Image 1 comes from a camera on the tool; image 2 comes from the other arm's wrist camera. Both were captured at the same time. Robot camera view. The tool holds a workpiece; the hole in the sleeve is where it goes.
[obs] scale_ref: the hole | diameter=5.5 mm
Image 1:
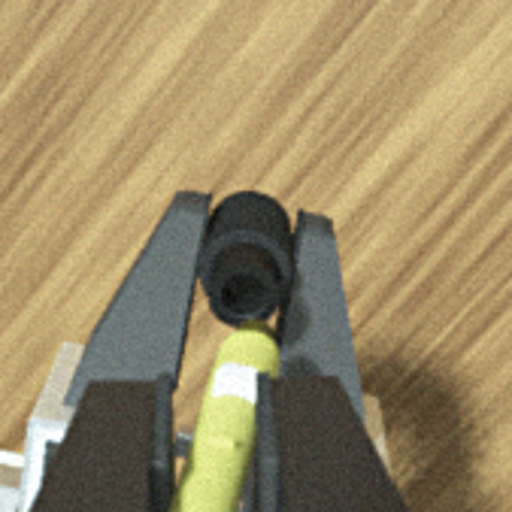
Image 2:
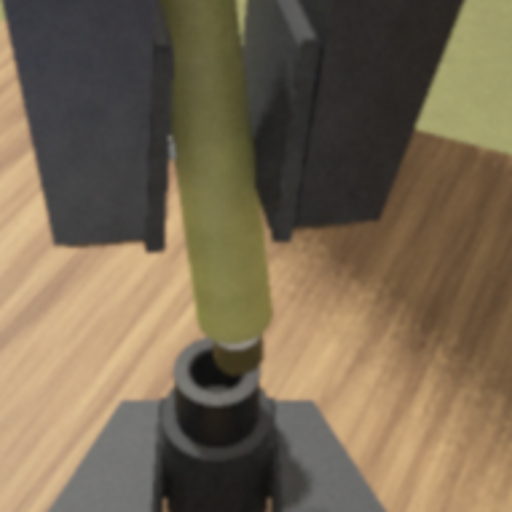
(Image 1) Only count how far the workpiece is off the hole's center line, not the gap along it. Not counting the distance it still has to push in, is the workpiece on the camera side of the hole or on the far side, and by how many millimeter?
On the far side, 2.9 mm.

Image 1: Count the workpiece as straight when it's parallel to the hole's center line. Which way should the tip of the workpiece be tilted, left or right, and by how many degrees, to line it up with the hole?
Left, 6 degrees

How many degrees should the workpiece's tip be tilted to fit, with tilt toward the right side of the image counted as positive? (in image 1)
-6°

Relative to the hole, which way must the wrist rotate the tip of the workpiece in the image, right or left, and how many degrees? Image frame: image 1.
Left, 6 degrees

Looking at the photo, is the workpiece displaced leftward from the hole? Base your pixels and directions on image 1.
No

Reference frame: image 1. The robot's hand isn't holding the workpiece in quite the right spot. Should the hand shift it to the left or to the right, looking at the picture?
It should shift it to the left.
